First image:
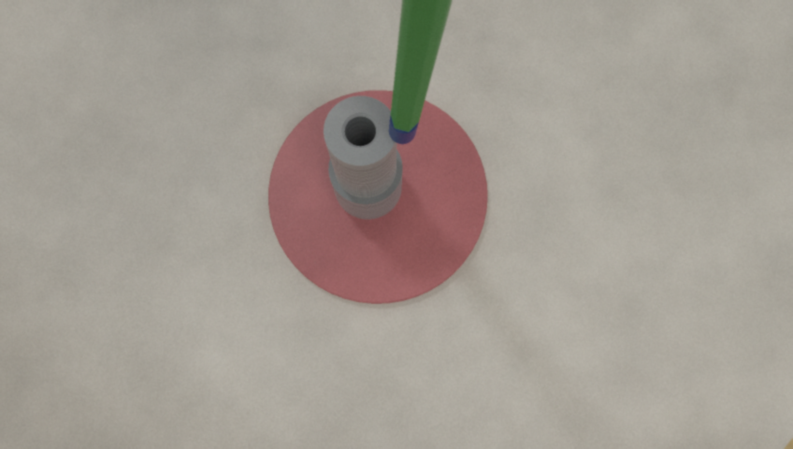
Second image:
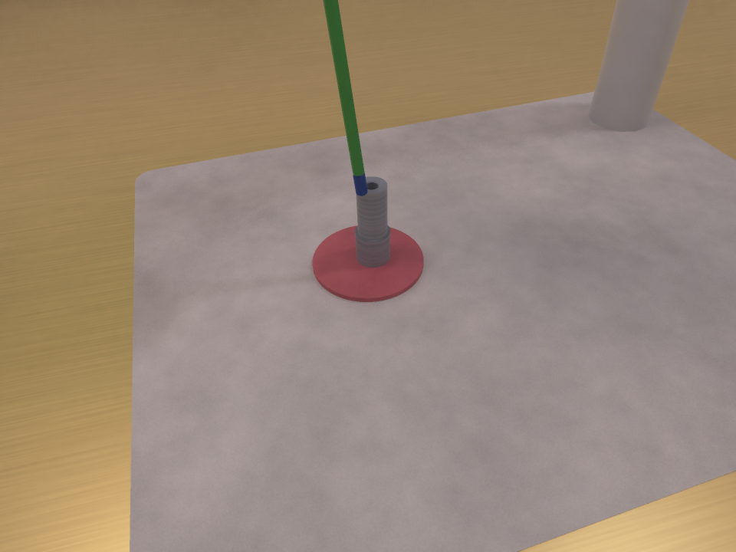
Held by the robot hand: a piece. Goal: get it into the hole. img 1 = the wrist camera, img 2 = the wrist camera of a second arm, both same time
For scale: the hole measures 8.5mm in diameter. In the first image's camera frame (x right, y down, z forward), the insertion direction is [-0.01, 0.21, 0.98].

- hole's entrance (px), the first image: x=360, y=130
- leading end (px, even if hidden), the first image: x=402, y=131
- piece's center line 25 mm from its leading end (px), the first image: x=406, y=106
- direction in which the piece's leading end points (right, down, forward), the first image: [-0.04, 0.10, 0.99]
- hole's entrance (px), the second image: x=371, y=185
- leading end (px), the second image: x=362, y=193
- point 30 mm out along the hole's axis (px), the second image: x=370, y=141
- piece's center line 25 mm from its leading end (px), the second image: x=356, y=157
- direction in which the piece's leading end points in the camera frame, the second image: [0.13, 0.74, 0.66]
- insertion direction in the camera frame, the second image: [0.03, 0.73, 0.68]
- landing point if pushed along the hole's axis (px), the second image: x=362, y=194
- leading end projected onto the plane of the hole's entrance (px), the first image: x=402, y=132
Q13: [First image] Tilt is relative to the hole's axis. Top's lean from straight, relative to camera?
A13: 6° toward the camera.
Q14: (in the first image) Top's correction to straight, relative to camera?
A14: 6° away from the camera.
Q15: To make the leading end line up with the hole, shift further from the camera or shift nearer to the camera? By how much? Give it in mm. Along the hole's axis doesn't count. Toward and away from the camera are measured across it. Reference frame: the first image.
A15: 1.1 mm further
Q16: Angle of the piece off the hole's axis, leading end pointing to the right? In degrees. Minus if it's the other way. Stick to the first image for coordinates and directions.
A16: -1
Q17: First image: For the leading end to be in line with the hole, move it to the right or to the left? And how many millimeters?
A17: 11.2 mm left
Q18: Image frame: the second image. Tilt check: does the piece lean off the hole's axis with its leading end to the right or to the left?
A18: right
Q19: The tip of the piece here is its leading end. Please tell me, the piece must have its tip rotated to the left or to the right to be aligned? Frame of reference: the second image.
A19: To the left.
